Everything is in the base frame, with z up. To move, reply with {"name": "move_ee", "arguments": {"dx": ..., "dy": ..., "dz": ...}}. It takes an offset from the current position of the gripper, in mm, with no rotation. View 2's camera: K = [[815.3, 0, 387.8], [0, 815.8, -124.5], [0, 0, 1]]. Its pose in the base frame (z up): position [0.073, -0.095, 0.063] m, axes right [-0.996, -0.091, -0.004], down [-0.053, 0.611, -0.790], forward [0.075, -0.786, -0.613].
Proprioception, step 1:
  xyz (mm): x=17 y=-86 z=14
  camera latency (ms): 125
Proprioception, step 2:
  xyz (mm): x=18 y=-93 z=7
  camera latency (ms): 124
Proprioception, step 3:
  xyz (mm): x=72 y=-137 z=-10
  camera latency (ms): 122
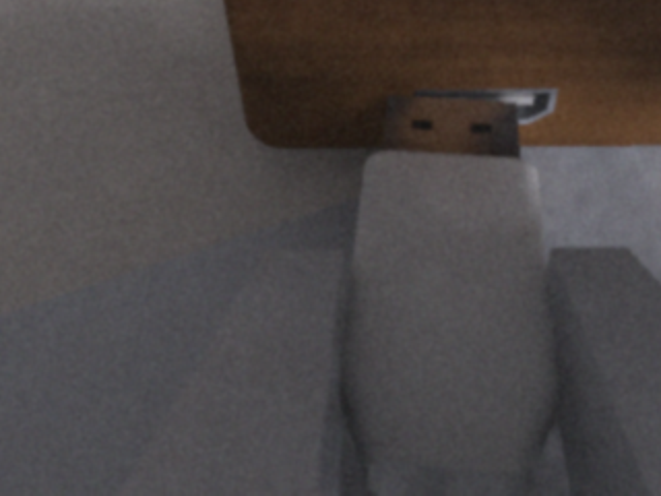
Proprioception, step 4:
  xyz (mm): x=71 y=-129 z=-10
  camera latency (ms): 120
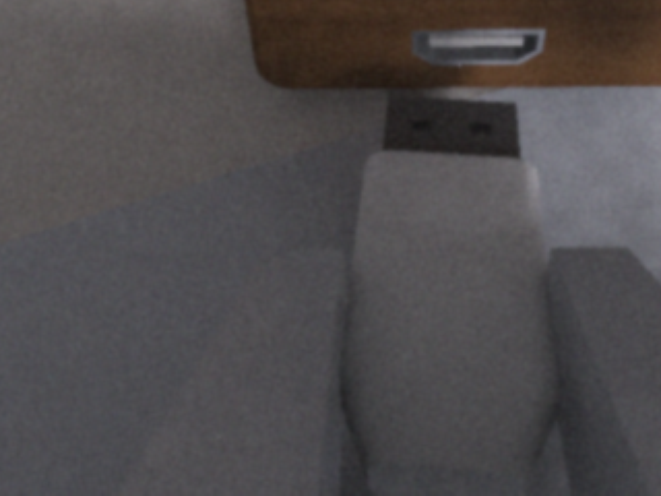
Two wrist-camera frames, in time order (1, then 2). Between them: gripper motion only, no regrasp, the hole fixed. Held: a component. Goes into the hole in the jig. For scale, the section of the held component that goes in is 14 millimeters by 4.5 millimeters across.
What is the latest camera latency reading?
120 ms
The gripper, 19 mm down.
{"name": "move_ee", "arguments": {"dx": 0, "dy": 0, "dz": -19}}
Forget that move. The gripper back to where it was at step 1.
{"name": "move_ee", "arguments": {"dx": -54, "dy": 43, "dz": 24}}
